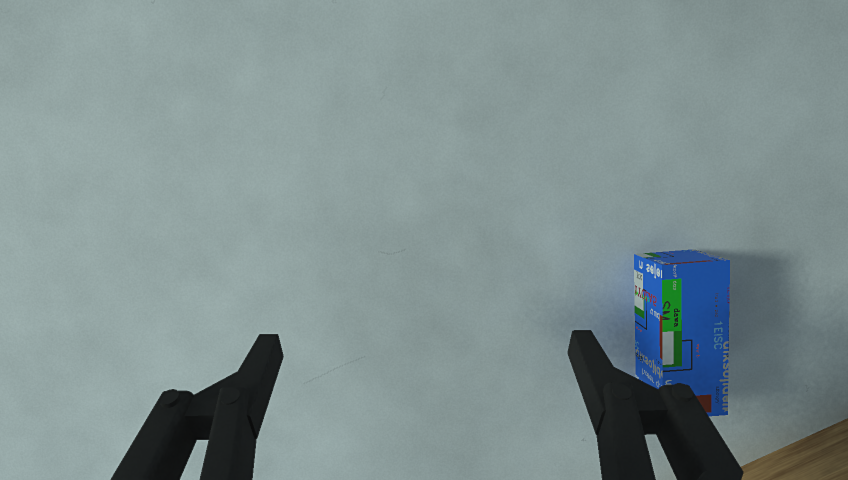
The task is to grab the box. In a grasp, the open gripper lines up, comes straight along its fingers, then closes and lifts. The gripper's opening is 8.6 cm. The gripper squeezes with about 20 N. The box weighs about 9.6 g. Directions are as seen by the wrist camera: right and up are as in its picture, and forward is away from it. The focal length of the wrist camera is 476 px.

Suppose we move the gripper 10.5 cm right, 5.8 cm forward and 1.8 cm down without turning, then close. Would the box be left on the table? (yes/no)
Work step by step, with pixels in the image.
Open fingertips: [572, 358] and [777, 355]
Their height above the table: 0.9 cm
Way in: clear.
The fingers overlap it by 1.9 cm from their tips.
Width at the pads: 2.6 cm
Once gripped, the pads press on it head-on.
Weight: about 9.6 g
Center of mass: [678, 331]
The pads can hold that.
Answer: no
